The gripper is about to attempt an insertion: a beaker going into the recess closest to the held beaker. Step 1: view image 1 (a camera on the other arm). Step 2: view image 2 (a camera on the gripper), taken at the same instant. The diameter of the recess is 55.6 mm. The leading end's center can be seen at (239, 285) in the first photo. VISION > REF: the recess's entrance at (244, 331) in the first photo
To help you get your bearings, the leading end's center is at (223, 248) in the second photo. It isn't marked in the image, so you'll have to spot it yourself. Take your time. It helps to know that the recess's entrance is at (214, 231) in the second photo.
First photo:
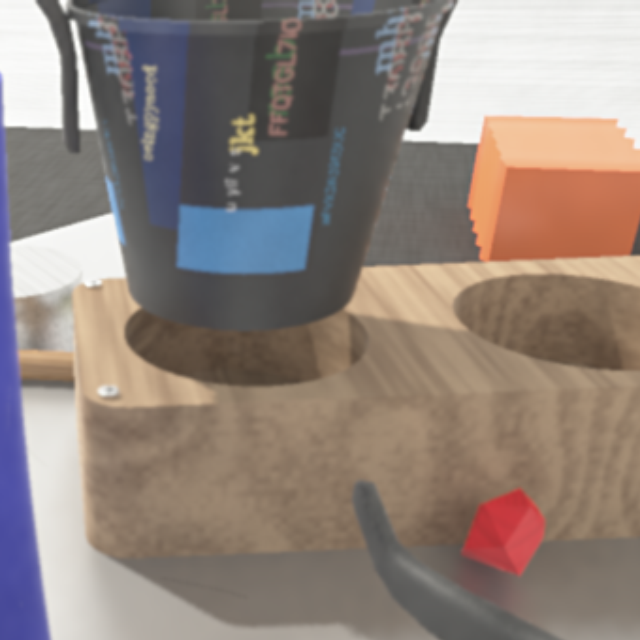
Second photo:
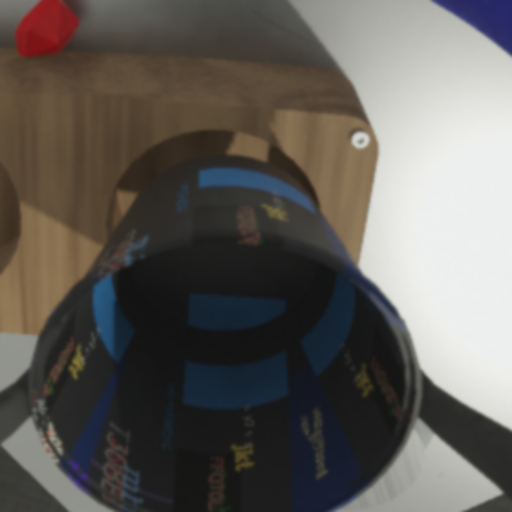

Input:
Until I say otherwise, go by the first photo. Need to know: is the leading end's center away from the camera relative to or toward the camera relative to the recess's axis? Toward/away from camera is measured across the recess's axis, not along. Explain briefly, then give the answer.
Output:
The first photo: leading end at (239, 285), recess at (244, 331)
The second photo: leading end at (223, 248), recess at (214, 231)
Let g be the gap along the axis, d the offset away from the first photo's camera, and s the offset to the right in the first photo
s ≈ -1.7 mm
In the first photo it looks 10.0 mm out along the axis: 0.91 g + 0.41 d = 10.0
In the second photo it looks 4.0 mm out along the axis: 0.47 g + 0.85 d - 0.23 s = 4.0
Solving: g = 12.1 mm, d = -2.4 mm
Final answer: toward

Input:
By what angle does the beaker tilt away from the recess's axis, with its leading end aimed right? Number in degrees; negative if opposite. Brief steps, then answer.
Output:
Leading end at (239, 285)
50 mm back along its center line: (251, 46)
If it were straight, that would be at (254, 46)
The difference has a component of 2.9 px left
At about 5.16 px/mm, that's 2.9 / 5.16 = 0.6 mm
Its back end leans asin(0.6 / 50) = 1° that way, so its leading end points right
Final answer: 1

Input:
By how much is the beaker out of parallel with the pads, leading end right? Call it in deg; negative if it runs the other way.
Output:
1
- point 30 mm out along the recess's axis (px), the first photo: (252, 203)
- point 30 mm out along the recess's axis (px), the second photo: (212, 294)
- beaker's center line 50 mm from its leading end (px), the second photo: (224, 377)
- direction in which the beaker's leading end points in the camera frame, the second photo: [0.04, -0.54, 0.84]
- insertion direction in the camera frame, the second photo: [0.04, -0.54, 0.84]
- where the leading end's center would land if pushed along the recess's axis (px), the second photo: (223, 224)
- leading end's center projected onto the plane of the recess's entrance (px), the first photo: (236, 335)
